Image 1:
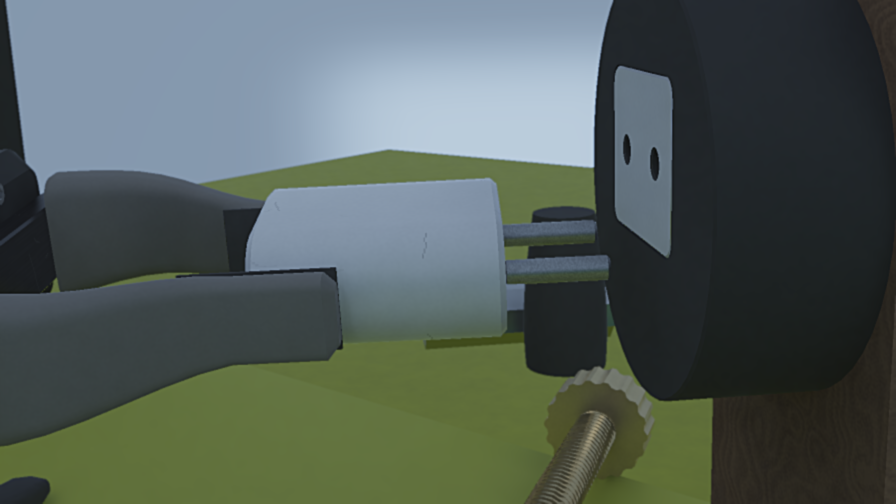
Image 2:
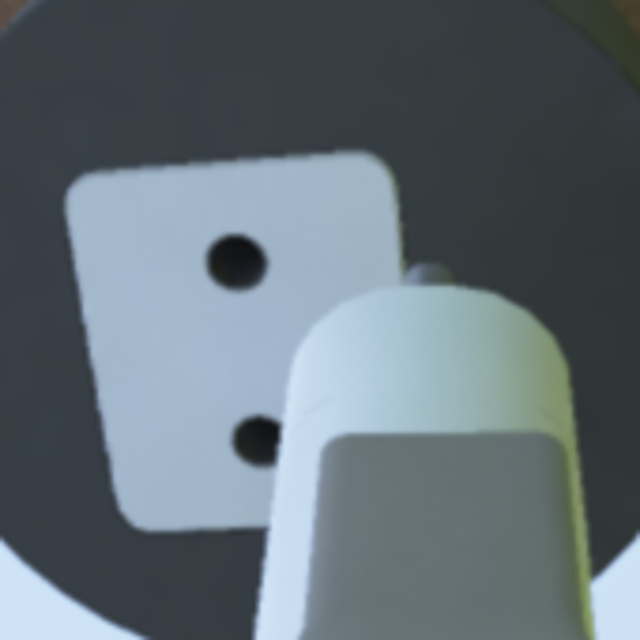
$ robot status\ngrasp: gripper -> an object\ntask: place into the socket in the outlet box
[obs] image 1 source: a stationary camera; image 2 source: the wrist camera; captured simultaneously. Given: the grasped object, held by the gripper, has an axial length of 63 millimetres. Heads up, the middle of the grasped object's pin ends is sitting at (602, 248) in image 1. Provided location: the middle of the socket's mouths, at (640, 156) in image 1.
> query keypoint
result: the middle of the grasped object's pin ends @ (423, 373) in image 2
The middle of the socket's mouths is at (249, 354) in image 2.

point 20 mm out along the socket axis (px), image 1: (533, 161)
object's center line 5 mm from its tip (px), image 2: (423, 403)
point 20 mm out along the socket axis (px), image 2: (221, 457)
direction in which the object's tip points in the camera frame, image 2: [0.08, -0.47, 0.88]
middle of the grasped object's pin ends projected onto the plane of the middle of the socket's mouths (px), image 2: (426, 338)
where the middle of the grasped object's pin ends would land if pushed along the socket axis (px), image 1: (640, 246)

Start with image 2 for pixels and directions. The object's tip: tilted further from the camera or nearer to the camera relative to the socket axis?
nearer

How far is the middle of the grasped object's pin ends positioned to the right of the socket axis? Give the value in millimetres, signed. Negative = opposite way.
+16.2

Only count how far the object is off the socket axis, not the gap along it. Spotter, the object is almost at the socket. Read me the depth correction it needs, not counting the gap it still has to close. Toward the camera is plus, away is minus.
-4.8 mm

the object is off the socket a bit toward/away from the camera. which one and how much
toward, 4.8 mm

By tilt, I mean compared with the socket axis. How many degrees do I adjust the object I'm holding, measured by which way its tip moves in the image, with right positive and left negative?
2°

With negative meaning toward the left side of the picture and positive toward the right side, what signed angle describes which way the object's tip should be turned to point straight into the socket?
+2°

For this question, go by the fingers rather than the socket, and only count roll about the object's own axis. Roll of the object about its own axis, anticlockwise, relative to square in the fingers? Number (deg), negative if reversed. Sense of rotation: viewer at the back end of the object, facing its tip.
-3

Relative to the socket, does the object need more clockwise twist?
No.

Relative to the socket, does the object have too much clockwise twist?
Yes.
